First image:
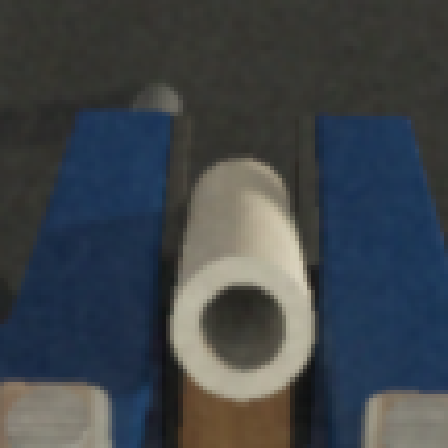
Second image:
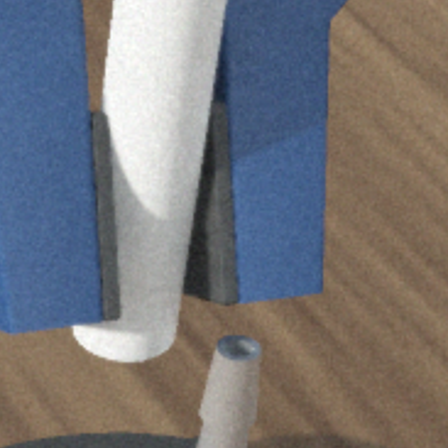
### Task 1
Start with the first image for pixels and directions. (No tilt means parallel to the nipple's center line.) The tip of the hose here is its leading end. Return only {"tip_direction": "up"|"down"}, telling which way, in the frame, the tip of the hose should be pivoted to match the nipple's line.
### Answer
{"tip_direction": "up"}

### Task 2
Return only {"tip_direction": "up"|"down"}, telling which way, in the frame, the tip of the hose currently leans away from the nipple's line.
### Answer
{"tip_direction": "down"}

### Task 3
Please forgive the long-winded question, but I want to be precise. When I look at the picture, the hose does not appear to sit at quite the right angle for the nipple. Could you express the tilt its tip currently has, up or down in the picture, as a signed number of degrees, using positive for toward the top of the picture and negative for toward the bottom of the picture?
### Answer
-2°

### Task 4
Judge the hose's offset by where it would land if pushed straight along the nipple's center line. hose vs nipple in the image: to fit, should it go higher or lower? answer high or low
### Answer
high

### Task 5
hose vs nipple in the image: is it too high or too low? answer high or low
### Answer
low

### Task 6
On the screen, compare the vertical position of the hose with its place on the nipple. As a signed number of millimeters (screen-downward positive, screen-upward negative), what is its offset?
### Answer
+4 mm

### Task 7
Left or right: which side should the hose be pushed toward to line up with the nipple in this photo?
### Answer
left

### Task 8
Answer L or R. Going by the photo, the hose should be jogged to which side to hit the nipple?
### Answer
L

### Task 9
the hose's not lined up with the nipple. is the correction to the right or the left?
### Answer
to the left
